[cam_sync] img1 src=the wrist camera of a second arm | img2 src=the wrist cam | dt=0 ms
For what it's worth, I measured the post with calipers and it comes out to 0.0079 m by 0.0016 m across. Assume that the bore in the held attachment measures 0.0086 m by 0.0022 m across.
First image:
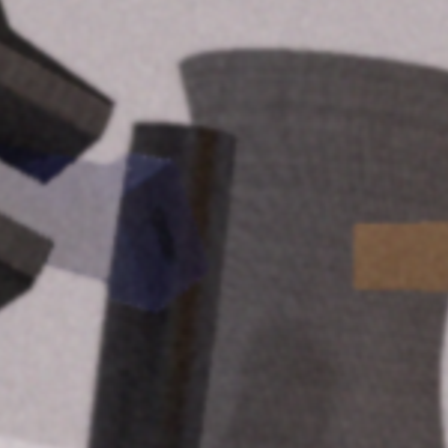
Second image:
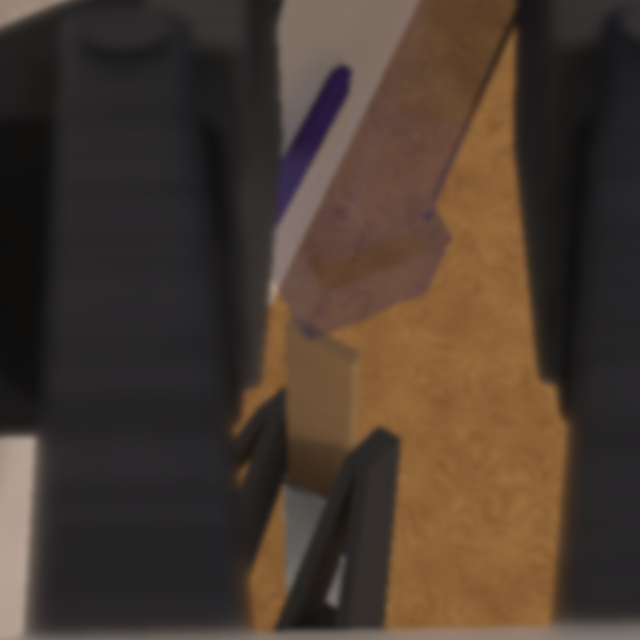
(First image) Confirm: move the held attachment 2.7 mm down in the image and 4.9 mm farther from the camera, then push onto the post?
No. Swing the held attachment's tail end 9.6 degrees down in the image, pivoting on its leading end. Twist it 31.1 degrees counterclockwise, as seen from its tail end. Then make that move, and slide it straight on.

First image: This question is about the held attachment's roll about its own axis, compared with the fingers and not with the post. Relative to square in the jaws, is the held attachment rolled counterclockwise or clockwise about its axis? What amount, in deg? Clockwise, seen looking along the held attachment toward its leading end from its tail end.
27.3 degrees counterclockwise
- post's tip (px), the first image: (358, 256)
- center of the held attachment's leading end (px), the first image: (164, 237)
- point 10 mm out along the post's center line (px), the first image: (298, 256)
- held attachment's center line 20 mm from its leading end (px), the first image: (72, 214)
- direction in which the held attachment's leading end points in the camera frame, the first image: [0.71, 0.17, -0.68]
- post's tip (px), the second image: (322, 339)
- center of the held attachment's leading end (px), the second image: (319, 227)
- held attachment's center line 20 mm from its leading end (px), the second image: (361, 104)
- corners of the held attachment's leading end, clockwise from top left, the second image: (210, 161), (332, 117), (429, 293), (305, 344)
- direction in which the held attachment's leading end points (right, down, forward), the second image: [-0.22, 0.51, 0.83]
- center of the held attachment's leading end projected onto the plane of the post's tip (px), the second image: (318, 391)
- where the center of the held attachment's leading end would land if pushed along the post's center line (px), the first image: (331, 234)

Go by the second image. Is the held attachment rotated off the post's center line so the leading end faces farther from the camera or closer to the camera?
farther

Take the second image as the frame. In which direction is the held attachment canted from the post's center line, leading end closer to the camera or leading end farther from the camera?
farther
